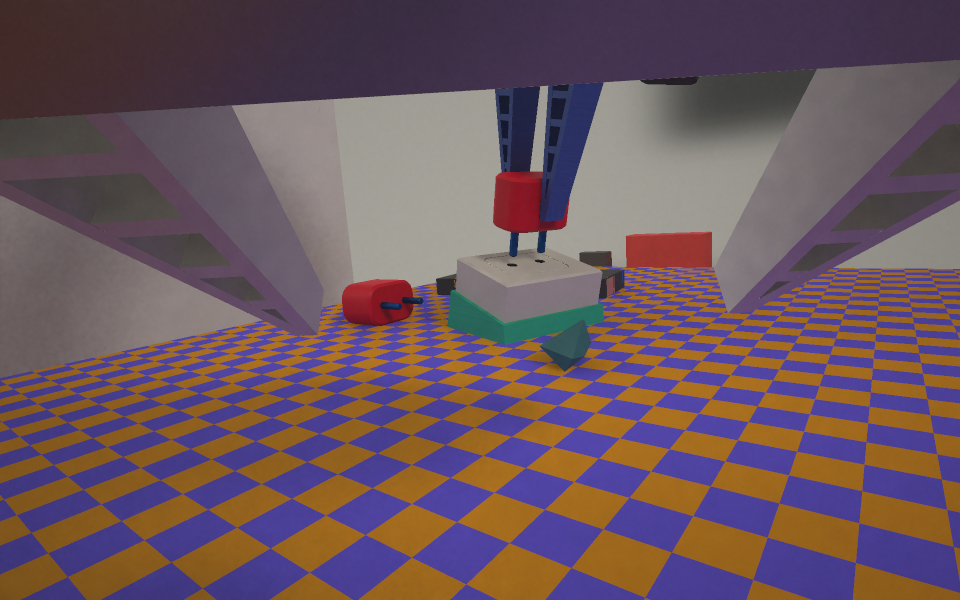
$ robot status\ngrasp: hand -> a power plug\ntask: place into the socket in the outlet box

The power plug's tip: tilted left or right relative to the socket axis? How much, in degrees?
0 degrees
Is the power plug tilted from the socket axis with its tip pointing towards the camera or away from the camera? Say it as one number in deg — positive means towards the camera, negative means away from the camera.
0
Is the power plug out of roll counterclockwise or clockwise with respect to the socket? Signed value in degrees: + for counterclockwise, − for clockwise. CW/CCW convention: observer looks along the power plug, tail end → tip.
0
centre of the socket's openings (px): [526, 263]
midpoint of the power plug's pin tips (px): [527, 254]
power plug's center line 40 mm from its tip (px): [533, 180]
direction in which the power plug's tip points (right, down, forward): [-0.05, 0.93, 0.36]
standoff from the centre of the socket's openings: 5.2 mm
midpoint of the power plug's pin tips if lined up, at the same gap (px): [527, 254]
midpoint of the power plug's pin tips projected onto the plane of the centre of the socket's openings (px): [526, 263]
